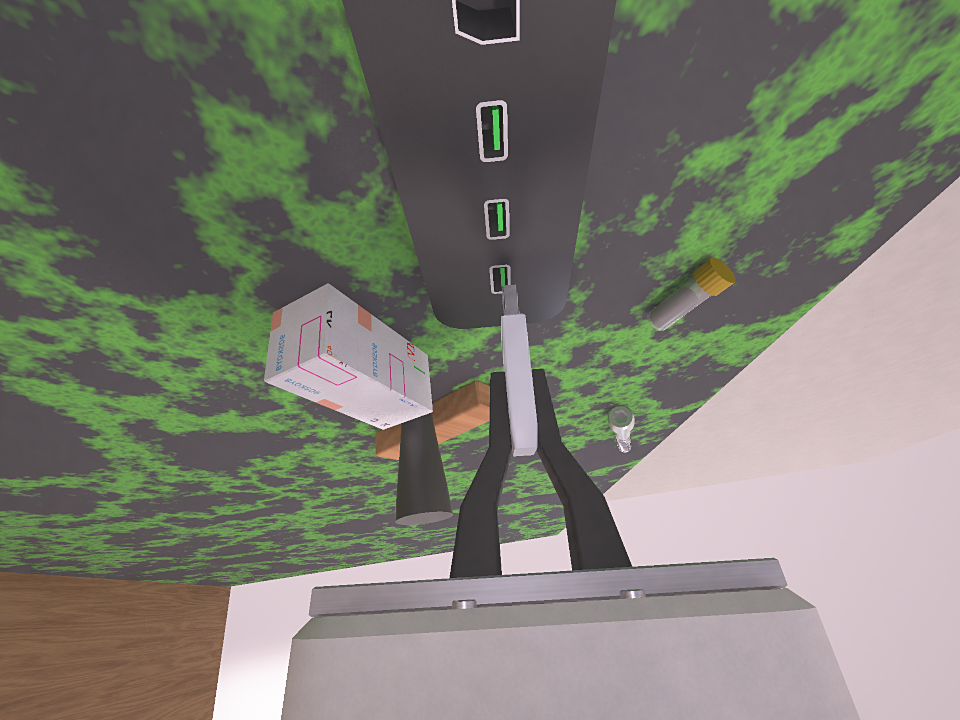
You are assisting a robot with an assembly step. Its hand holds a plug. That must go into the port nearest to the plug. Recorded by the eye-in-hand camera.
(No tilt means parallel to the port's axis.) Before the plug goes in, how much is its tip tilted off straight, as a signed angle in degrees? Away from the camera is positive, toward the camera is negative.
-9°

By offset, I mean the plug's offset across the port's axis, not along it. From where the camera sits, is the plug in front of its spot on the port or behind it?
behind

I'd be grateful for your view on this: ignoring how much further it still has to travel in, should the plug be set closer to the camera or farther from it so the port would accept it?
closer

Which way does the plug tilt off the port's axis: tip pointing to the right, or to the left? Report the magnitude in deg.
1 degree right

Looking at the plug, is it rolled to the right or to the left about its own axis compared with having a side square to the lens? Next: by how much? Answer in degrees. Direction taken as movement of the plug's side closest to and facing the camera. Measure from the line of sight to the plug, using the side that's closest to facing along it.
4 degrees right
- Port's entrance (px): (500,279)
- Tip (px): (509,293)
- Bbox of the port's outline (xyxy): [492, 266, 508, 292]
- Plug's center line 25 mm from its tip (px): (516,363)
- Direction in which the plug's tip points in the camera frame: [-0.06, -0.93, 0.36]
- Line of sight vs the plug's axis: 60 degrees
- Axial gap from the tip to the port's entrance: 0.006 m
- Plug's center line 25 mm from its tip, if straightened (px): (516,358)
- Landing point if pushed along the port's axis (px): (507,280)
